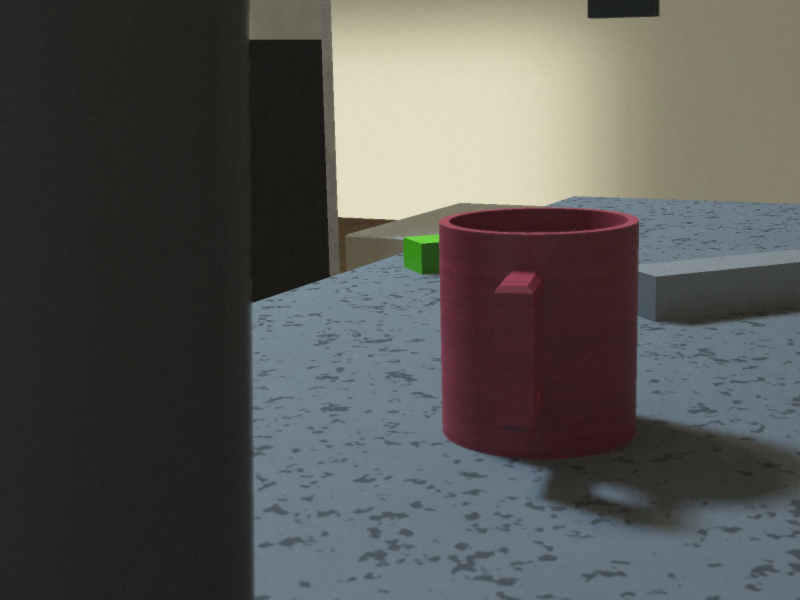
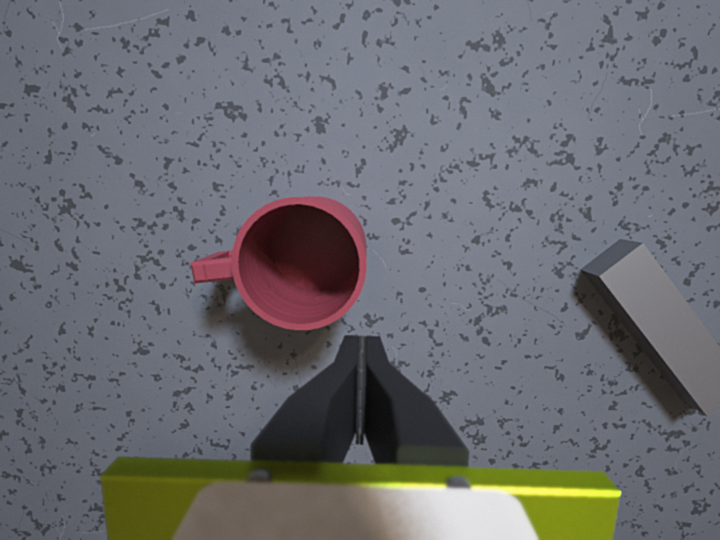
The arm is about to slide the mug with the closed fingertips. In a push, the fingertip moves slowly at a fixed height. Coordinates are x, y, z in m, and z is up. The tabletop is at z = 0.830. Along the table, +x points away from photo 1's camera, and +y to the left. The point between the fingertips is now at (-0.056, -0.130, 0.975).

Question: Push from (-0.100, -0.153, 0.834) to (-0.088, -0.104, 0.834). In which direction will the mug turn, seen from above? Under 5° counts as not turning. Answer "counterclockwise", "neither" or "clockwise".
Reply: neither
